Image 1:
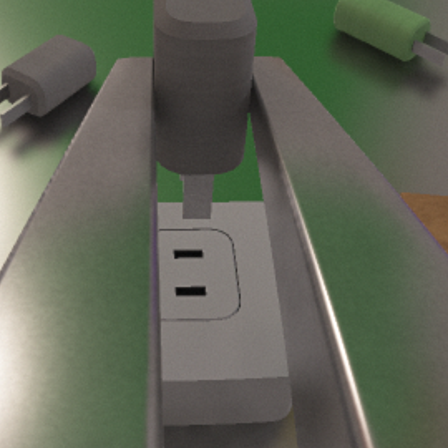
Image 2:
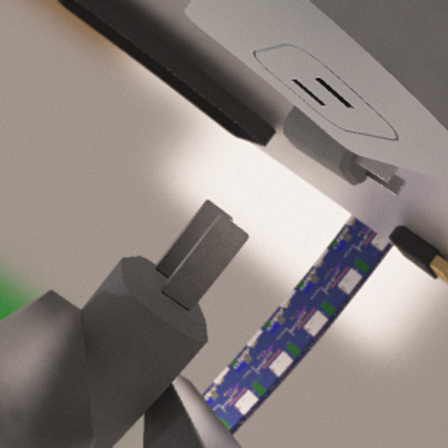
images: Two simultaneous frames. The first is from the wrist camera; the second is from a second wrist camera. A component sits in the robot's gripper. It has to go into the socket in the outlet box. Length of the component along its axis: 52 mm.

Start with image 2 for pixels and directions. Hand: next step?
It's lined up and straight, so push it straight in.
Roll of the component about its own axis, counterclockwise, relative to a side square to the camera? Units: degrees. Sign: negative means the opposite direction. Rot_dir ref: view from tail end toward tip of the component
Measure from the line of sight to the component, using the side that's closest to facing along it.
-17
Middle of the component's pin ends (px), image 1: [194, 198]
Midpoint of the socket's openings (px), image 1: [189, 272]
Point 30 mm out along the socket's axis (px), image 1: [195, 190]
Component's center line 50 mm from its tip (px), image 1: [203, 6]
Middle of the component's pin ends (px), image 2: [227, 215]
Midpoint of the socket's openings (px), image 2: [320, 92]
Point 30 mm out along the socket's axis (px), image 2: [219, 227]
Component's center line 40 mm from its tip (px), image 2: [93, 380]
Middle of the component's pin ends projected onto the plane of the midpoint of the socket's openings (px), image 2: [320, 92]
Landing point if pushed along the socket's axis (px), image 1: [189, 271]
